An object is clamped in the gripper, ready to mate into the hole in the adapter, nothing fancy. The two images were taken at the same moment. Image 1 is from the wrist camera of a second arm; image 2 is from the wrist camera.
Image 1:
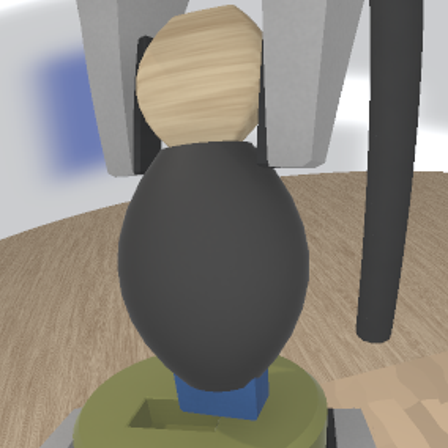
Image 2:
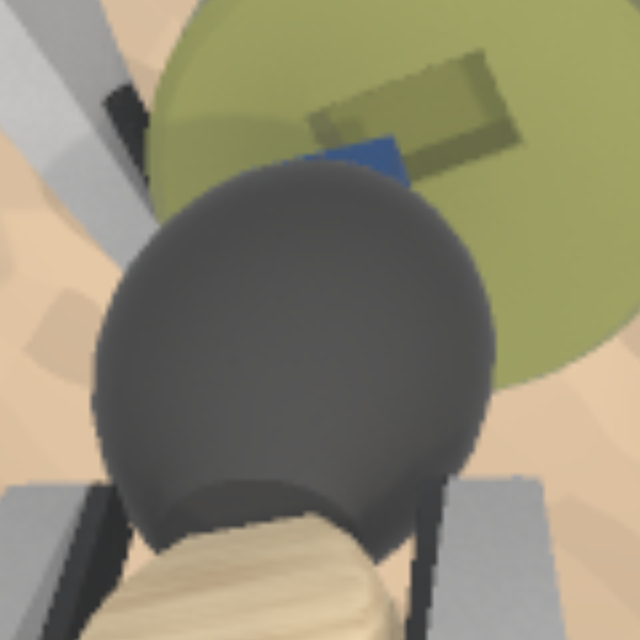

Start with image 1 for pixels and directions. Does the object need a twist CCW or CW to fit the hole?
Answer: It needs an 8° twist CCW.
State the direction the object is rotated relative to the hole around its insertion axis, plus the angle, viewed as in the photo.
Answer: clockwise, 8°
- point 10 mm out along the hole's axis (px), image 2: [406, 180]
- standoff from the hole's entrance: 1.1 mm
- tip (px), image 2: [329, 187]
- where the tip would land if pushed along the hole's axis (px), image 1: [225, 409]
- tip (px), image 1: [225, 404]
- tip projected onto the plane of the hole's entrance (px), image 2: [330, 182]
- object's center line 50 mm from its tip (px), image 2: [262, 528]
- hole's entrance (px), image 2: [413, 131]
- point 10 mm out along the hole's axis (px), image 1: [169, 372]
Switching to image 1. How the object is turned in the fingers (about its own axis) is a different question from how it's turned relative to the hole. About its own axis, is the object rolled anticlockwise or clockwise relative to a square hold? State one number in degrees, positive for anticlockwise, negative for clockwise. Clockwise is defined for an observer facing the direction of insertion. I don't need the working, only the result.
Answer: 11
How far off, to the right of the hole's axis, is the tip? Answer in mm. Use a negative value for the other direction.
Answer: 10.7
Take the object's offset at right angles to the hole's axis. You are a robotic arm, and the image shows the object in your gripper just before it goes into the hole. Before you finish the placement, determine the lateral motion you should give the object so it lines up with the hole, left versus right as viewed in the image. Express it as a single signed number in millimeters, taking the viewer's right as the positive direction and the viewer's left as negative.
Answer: -10.7 mm
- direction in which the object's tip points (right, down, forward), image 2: [-0.06, -0.60, 0.80]
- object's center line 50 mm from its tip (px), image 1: [205, 156]
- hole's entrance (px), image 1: [176, 412]
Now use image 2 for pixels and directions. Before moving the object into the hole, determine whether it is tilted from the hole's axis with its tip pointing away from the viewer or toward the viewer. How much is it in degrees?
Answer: 0 deg
